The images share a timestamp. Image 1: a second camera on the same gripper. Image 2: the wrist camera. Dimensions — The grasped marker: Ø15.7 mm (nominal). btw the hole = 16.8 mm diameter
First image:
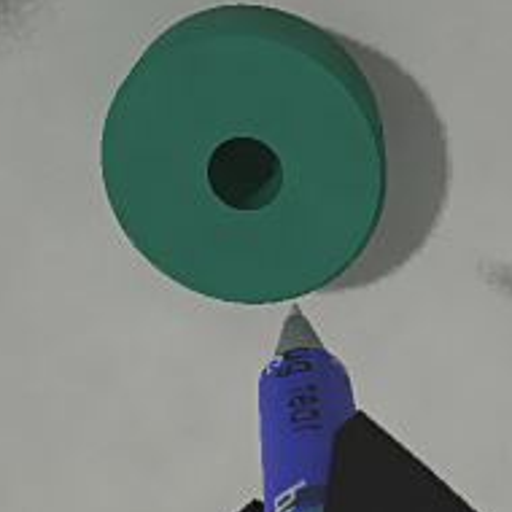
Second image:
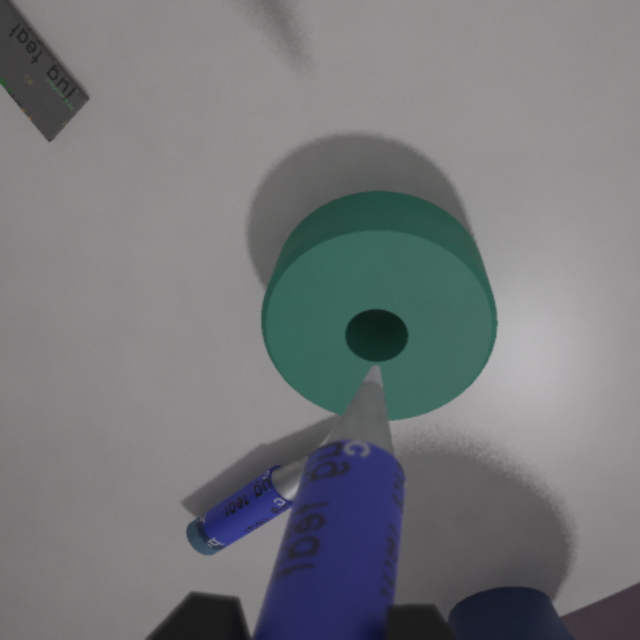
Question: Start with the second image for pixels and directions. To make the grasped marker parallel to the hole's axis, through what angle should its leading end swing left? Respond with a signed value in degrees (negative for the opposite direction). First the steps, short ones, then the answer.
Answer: Leading end at (375, 368)
50 mm back along its center line: (338, 559)
If it were straight, that would be at (368, 572)
The difference has a component of 30.5 px left
At about 7.54 px/mm, that's 30.5 / 7.54 = 4.0 mm
Its rear end leans asin(4.0 / 50) = 5° that way, so its leading end points right
Answer: 5
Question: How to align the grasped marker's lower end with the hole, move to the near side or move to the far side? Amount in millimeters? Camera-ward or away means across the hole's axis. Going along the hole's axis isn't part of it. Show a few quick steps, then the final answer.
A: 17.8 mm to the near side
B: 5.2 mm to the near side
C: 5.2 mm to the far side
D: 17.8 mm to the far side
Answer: The second image: leading end at (375, 368), hole at (376, 336)
The first image: leading end at (294, 306), hole at (245, 174)
Let g be the gap along the axis, d the offset away from the second image's camera, and s the offset to the right in the second image
s ≈ 0.1 mm
In the second image it looks 6.5 mm out along the axis: 0.54 g + 0.84 d = 6.5
In the first image it looks 21.9 mm out along the axis: 0.33 g - 0.49 d + 0.81 s = 21.9
Solving: g = 39.7 mm, d = -17.8 mm
Answer: D
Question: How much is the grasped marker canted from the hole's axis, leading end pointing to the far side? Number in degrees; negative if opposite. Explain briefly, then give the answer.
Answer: If it were straight, the grasped marker would be seen about 35° from end-on
It's seen about 33° from end-on
Its rear end leans 35 - 33 = 2° to the near side, so its leading end points to the far side
Answer: 2
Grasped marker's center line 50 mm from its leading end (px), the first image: (311, 441)
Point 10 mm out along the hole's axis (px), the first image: (241, 189)
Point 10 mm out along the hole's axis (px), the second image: (375, 357)
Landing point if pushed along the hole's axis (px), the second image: (378, 277)
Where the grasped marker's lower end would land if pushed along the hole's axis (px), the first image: (300, 230)
